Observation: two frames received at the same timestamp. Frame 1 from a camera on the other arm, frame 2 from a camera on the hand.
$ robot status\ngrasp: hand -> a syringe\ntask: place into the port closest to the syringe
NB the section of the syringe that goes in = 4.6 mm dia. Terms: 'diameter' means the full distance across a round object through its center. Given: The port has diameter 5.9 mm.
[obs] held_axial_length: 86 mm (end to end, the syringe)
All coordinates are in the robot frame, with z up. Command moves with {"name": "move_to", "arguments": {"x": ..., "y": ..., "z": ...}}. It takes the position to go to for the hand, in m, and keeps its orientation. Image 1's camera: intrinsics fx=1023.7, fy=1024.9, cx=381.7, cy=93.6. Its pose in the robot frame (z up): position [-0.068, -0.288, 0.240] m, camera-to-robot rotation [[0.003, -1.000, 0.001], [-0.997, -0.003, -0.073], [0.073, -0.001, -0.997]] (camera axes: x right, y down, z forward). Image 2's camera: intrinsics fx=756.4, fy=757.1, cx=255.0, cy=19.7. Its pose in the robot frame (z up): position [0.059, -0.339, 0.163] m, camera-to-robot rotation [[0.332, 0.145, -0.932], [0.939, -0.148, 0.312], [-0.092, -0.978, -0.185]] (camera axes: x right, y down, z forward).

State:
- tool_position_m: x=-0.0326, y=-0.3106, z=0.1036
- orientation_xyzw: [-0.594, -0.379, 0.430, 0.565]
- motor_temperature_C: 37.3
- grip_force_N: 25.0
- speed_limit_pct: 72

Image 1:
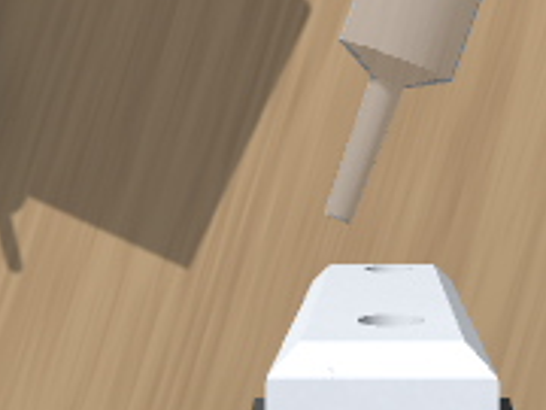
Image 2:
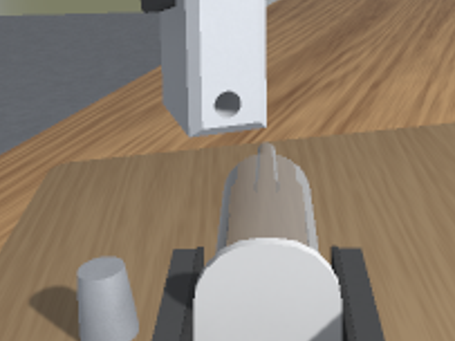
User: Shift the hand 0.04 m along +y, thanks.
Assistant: {"name": "move_to", "arguments": {"x": -0.0326, "y": -0.2706, "z": 0.1036}}

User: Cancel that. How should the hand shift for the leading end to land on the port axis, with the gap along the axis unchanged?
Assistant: {"name": "move_to", "arguments": {"x": -0.0322, "y": -0.3166, "z": 0.1133}}
